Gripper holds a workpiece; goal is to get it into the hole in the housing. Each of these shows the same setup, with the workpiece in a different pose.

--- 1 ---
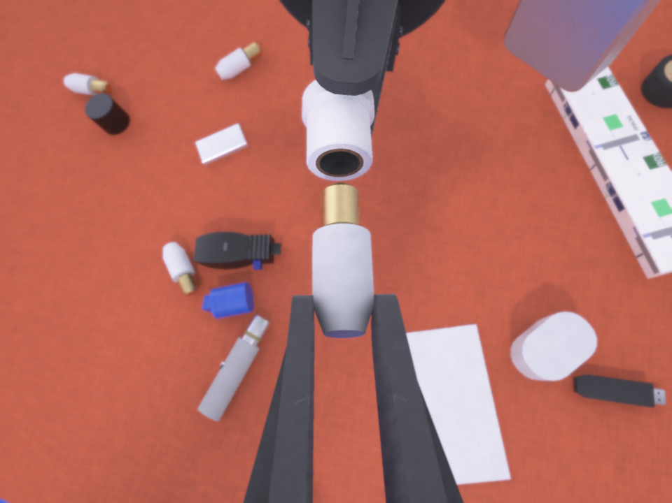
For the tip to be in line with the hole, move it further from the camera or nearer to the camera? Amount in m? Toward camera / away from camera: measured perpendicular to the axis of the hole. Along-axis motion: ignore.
0.0000 m
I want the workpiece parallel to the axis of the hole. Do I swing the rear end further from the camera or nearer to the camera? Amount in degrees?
0 deg
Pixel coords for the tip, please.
x=340, y=190
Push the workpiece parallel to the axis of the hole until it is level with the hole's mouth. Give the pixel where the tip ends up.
x=339, y=163
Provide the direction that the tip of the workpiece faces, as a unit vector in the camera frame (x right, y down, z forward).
[-0.02, -0.92, 0.39]

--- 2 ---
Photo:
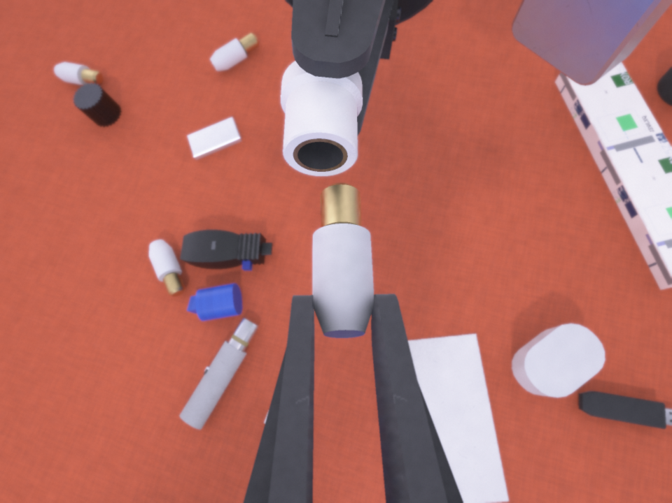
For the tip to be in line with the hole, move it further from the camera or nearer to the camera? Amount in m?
0.0120 m nearer
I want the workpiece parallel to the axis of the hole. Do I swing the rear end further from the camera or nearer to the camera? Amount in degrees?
0 deg
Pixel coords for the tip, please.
x=340, y=190
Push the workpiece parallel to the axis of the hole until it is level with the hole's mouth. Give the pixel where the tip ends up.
x=340, y=182
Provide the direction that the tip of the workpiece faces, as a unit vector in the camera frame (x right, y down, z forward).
[-0.02, -0.92, 0.39]

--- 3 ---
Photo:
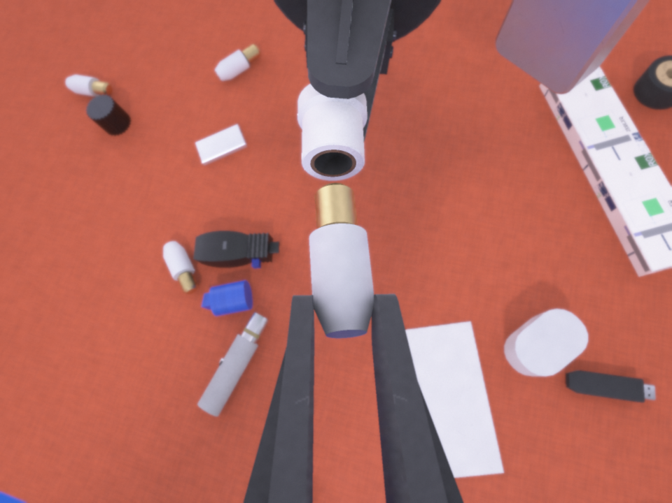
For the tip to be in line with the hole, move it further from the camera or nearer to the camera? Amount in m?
0.0040 m further
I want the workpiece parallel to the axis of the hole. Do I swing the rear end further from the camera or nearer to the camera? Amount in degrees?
0 deg
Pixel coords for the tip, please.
x=334, y=190
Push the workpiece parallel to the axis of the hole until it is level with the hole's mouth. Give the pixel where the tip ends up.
x=333, y=155
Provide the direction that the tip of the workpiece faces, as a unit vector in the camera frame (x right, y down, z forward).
[-0.08, -0.92, 0.39]

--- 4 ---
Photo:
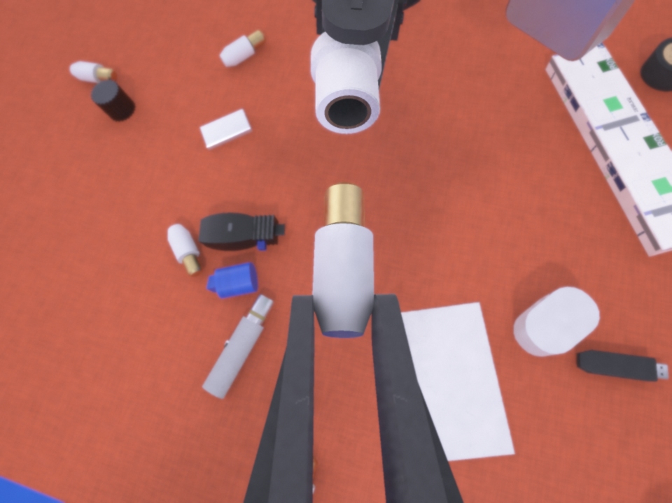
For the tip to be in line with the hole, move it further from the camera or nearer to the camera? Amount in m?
0.0032 m nearer
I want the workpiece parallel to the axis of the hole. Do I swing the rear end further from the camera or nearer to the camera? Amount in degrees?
2 deg nearer
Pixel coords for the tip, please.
x=344, y=189
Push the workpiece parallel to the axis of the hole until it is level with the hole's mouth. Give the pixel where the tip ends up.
x=342, y=121
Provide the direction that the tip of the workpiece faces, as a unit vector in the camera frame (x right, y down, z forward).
[0.02, -0.93, 0.37]

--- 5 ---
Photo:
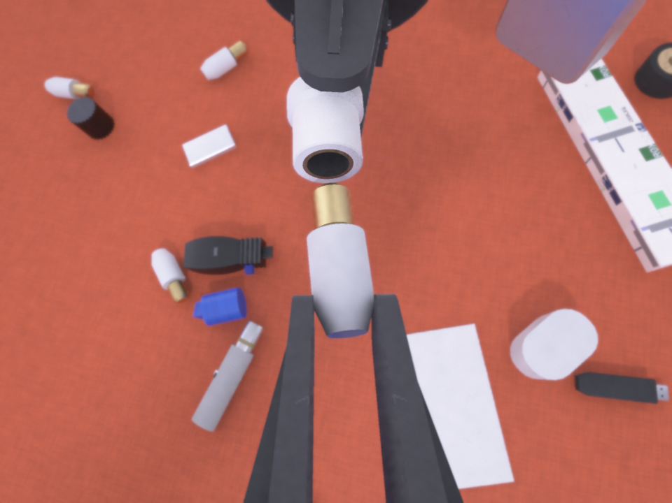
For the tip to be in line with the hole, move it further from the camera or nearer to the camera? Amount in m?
0.0048 m nearer
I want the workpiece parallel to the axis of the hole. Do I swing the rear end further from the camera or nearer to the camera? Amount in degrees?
0 deg
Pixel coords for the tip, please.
x=330, y=190
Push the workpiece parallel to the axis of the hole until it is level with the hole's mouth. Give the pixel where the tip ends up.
x=329, y=174
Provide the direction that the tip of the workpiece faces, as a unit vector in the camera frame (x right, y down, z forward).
[-0.11, -0.92, 0.38]

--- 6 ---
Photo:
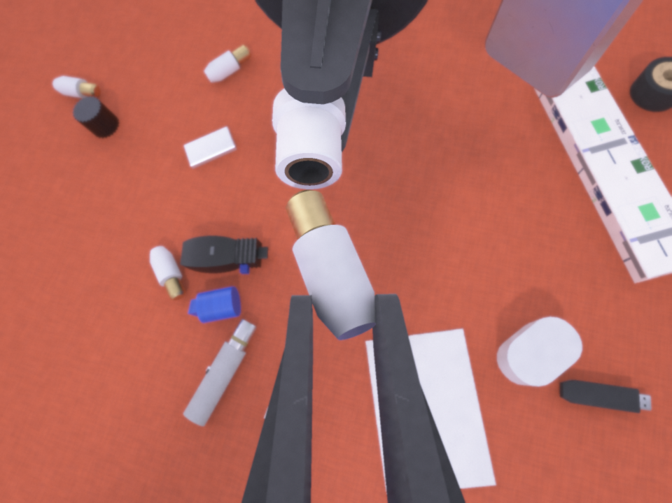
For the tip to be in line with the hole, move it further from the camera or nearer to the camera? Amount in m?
0.0009 m nearer
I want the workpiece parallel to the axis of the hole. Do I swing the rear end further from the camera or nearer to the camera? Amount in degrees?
3 deg further
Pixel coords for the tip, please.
x=302, y=198
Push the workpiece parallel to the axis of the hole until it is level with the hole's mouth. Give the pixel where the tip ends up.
x=303, y=174
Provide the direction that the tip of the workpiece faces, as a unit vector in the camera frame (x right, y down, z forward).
[-0.36, -0.85, 0.39]

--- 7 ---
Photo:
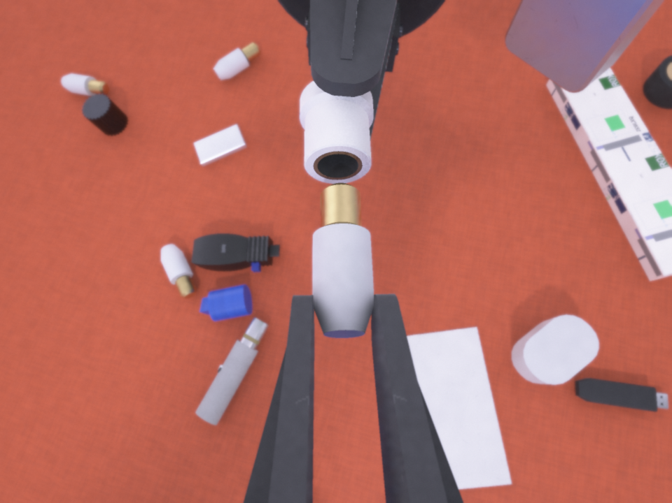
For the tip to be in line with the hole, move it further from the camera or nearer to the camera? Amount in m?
0.0017 m nearer
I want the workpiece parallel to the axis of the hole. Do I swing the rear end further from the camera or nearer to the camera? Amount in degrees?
0 deg
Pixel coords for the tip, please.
x=340, y=190
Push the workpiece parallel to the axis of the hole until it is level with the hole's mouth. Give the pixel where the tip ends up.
x=339, y=169
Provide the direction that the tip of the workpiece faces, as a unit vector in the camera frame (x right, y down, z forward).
[-0.02, -0.92, 0.39]

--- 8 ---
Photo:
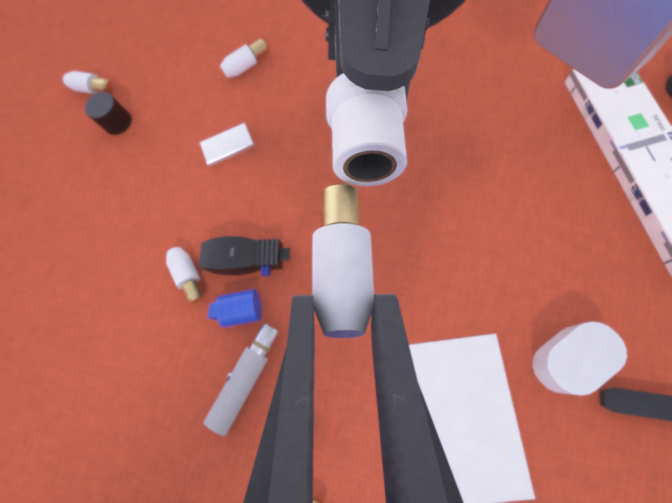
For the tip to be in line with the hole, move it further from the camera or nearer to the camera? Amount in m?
0.0091 m nearer
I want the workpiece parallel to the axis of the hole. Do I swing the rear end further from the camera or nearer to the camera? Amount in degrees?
0 deg
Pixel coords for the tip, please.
x=340, y=190
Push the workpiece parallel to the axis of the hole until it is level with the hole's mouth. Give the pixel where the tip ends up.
x=340, y=187
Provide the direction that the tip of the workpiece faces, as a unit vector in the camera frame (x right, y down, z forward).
[-0.02, -0.92, 0.39]
